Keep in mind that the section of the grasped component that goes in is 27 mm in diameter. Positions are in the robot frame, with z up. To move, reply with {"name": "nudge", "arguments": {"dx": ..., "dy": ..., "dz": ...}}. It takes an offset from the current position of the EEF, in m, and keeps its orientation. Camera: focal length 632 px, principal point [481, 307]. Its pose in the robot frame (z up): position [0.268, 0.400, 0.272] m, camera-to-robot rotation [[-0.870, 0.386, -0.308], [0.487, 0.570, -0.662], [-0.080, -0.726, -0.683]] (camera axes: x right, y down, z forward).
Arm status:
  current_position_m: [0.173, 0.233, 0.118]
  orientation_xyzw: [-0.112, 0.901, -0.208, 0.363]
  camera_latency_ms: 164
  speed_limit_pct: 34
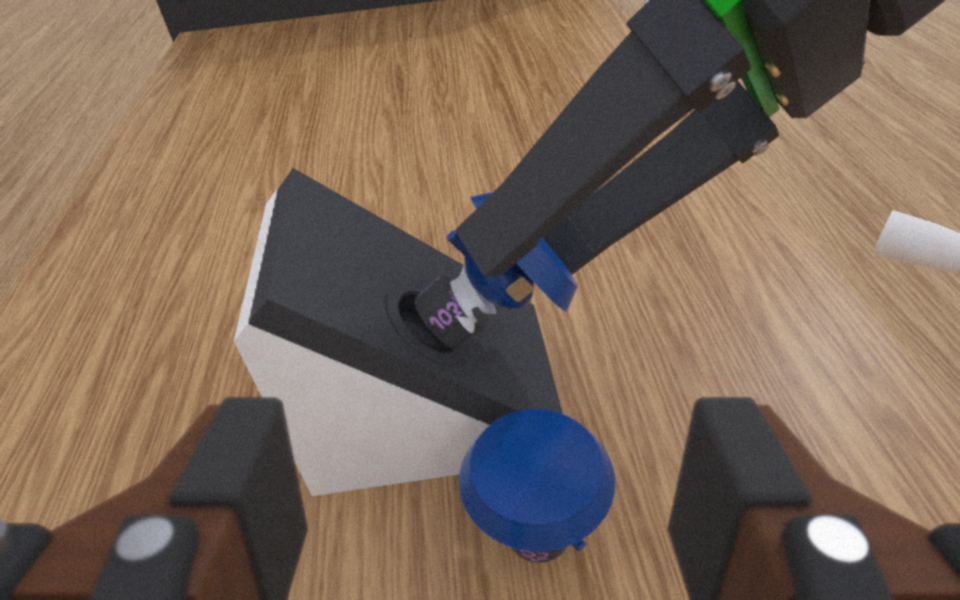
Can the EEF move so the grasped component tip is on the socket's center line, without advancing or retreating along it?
{"name": "nudge", "arguments": {"dx": -0.002, "dy": -0.004, "dz": 0.000}}
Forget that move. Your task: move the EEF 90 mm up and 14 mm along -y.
{"name": "nudge", "arguments": {"dx": 0.000, "dy": -0.014, "dz": 0.090}}
